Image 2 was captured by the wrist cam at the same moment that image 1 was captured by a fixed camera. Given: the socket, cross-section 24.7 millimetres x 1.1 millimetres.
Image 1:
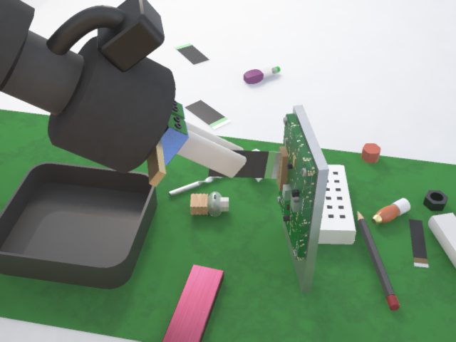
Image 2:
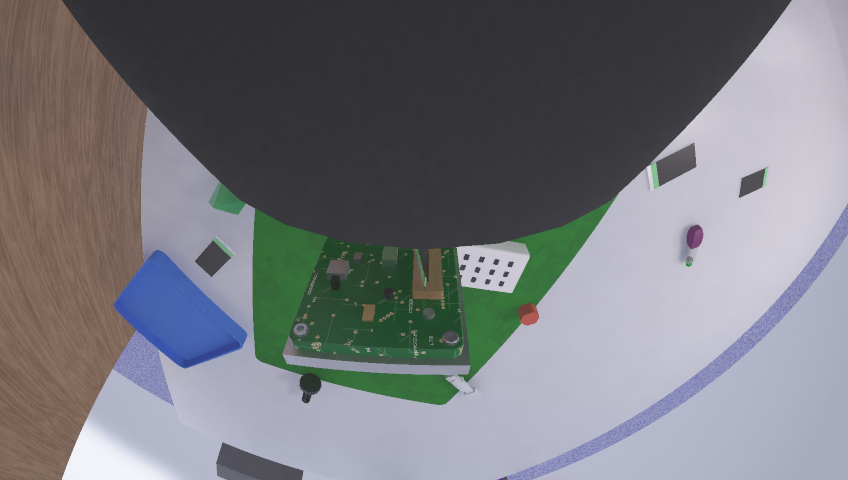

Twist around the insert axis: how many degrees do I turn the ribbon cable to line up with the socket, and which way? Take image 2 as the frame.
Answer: 11°, clockwise

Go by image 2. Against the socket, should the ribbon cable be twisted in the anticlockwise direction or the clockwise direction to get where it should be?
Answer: clockwise

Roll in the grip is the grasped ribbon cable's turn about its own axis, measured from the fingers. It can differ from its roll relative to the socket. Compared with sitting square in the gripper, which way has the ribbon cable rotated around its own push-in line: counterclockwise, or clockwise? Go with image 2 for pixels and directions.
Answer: It has rotated counterclockwise, by 11 degrees.

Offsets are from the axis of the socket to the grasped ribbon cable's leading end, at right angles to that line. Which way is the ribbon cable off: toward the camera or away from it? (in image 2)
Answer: Toward the camera, 7.6 mm.

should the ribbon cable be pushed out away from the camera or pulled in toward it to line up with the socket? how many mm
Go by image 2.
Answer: pushed out away from the camera, 7.6 mm

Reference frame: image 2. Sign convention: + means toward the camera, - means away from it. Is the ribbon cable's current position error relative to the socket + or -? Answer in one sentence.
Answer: The error is +.

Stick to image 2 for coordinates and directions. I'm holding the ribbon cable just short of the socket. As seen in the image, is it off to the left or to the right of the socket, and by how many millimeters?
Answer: To the left, 3.5 mm

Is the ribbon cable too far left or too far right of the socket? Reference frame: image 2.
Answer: left

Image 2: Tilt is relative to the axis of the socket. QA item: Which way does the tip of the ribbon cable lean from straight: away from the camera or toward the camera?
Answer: The tip leans 9° away from the camera.
